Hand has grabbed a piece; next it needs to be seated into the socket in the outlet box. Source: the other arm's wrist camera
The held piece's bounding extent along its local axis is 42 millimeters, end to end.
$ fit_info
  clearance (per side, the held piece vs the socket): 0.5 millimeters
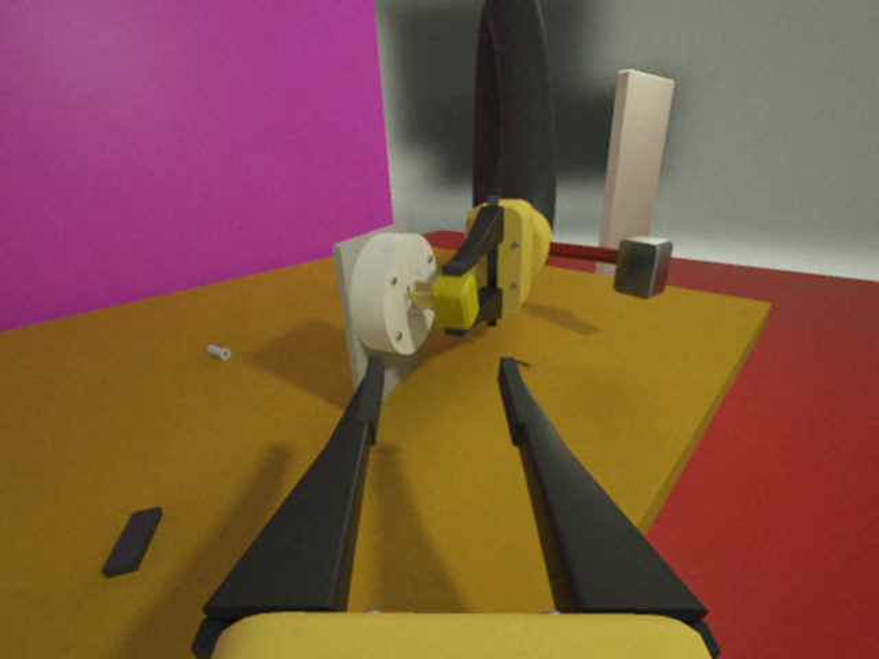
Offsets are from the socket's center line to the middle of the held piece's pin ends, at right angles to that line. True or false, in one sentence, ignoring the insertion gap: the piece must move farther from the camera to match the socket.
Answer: True, it must move farther from the camera.
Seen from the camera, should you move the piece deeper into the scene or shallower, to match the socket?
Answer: Deeper
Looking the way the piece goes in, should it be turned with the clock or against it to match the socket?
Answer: With it
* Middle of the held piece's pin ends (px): [412, 296]
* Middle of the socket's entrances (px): [413, 295]
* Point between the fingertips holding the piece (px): [452, 302]
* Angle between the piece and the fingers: 90.0°
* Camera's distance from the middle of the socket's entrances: 25.8 cm
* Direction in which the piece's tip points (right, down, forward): [-0.91, -0.11, 0.40]
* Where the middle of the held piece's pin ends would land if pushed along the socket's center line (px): [409, 296]
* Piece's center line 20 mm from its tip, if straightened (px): [440, 299]
